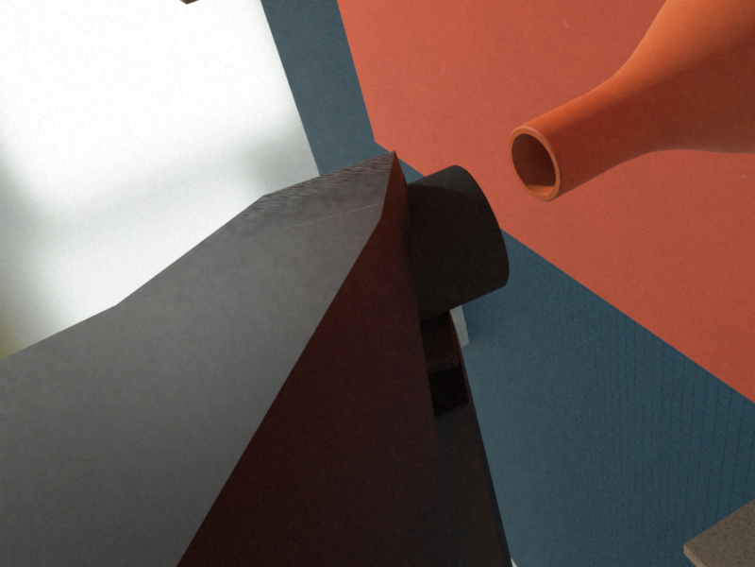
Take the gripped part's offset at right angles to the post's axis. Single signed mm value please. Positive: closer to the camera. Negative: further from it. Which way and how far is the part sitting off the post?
-2
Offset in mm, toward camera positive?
-2 mm
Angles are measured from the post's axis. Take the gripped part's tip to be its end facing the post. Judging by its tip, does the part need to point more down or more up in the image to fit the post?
up
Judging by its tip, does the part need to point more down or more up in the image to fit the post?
up
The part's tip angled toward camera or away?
toward
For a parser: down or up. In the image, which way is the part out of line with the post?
down
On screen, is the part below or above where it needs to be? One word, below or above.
below
